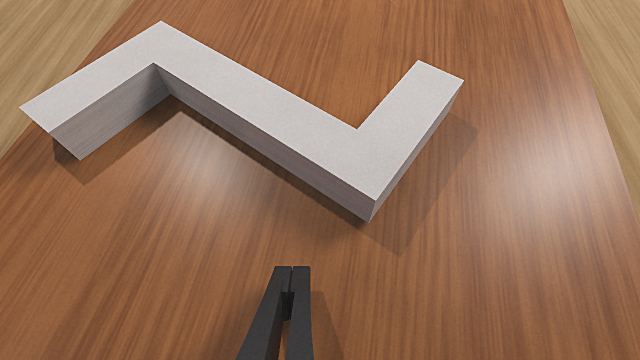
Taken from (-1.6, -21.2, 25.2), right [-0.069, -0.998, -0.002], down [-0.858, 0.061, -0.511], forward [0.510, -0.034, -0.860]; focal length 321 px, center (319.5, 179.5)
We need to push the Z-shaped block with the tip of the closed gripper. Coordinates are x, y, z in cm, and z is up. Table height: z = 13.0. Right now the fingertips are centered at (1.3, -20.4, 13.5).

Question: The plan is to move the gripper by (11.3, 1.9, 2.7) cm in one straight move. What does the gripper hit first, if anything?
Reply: The Z-shaped block

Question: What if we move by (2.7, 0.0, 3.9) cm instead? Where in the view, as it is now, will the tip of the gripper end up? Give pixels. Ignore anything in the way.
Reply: (280, 154)

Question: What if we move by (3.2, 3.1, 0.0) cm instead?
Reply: (213, 204)
